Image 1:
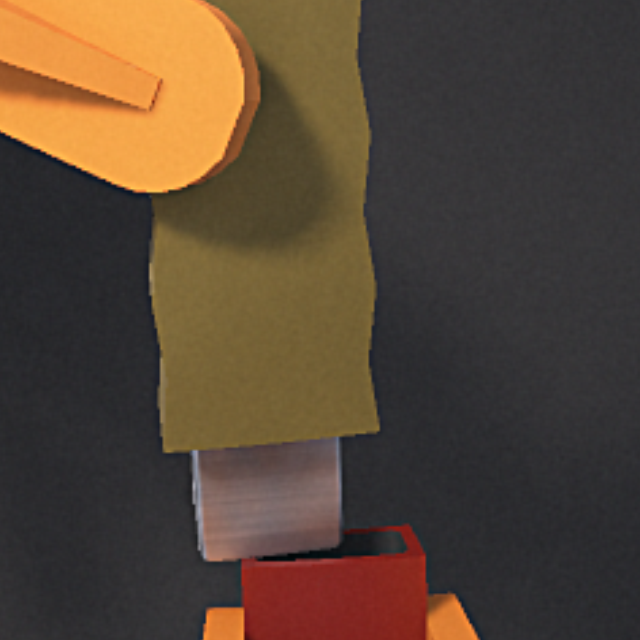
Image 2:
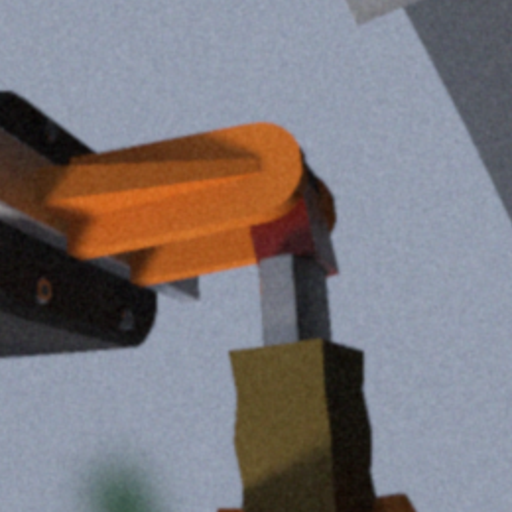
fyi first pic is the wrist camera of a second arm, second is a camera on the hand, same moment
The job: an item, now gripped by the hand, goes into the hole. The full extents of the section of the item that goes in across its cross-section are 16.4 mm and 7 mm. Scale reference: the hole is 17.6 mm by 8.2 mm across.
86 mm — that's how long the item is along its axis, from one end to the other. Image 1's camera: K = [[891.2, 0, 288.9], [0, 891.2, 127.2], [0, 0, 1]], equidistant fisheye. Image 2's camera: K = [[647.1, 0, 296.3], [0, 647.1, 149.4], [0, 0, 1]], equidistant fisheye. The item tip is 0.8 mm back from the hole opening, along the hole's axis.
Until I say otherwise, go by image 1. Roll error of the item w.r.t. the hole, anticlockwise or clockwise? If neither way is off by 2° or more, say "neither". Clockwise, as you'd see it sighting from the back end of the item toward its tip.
Anticlockwise

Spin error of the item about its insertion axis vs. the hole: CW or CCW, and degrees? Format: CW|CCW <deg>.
CCW 7

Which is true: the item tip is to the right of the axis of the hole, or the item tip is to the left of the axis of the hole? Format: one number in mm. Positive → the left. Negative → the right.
7.1

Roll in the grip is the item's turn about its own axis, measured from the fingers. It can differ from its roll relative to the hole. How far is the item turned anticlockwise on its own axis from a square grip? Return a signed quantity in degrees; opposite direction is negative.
26

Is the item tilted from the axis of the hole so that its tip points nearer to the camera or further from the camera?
Further

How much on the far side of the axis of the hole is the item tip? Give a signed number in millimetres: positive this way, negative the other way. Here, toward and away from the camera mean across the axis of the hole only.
0.1
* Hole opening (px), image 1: x=330, y=546
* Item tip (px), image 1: x=269, y=542
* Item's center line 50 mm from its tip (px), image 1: x=246, y=112
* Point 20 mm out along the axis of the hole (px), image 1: x=324, y=382
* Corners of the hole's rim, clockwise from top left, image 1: x=254, y=538, x=399, y=529, x=410, y=552, x=254, y=562
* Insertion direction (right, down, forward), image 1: [0.04, 0.99, -0.11]
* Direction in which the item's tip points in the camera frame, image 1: [0.04, 1.00, 0.02]
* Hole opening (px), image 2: x=301, y=270
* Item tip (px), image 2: x=293, y=265
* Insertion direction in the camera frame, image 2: [-0.21, -0.87, 0.45]
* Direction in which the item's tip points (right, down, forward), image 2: [-0.08, -0.90, 0.43]
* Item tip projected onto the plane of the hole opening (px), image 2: x=292, y=261
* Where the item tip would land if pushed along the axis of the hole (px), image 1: x=269, y=548

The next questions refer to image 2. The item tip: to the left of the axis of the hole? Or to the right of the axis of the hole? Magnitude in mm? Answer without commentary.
Left, 1.2 mm
